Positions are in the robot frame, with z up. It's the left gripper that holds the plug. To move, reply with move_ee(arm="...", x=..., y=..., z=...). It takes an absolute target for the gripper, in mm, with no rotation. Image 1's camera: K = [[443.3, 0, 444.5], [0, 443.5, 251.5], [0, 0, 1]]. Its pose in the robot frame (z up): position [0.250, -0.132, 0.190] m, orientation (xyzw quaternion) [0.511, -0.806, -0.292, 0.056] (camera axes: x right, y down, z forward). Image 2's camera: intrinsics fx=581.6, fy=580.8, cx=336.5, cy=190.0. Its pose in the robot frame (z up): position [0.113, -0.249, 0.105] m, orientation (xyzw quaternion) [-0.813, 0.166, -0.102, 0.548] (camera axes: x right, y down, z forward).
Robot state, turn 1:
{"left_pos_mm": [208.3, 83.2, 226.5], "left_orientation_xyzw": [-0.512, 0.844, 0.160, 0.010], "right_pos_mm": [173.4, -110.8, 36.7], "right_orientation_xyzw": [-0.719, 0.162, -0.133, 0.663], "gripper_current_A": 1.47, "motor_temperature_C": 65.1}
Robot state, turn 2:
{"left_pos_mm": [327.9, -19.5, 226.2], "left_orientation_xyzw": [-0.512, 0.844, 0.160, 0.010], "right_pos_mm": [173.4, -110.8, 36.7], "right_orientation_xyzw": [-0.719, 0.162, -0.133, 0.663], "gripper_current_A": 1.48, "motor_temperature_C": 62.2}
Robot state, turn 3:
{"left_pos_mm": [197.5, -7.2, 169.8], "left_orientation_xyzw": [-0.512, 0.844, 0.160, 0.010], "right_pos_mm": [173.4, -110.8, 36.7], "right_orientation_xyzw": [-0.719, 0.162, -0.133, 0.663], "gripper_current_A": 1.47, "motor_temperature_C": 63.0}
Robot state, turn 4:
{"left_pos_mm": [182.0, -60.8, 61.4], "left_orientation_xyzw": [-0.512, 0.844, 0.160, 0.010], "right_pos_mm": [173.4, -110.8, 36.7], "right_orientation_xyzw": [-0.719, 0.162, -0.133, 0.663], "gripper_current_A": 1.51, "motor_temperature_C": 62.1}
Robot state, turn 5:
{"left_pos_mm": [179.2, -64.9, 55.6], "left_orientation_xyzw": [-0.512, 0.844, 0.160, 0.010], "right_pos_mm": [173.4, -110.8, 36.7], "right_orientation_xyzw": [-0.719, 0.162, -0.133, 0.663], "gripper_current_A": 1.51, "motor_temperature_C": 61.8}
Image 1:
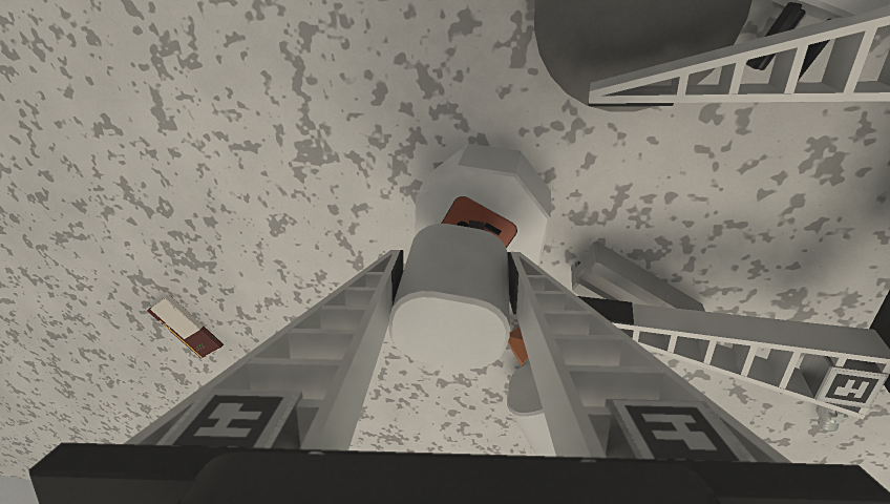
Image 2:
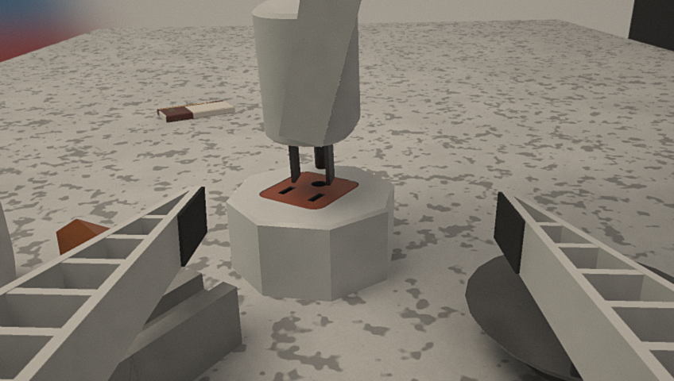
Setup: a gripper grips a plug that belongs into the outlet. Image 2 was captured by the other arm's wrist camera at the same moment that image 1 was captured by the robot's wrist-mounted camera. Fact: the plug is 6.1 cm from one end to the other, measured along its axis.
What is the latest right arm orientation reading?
[-0.719, 0.162, -0.133, 0.663]

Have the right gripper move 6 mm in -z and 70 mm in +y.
move_ee(arm="right", x=173.4, y=-40.8, z=30.7)
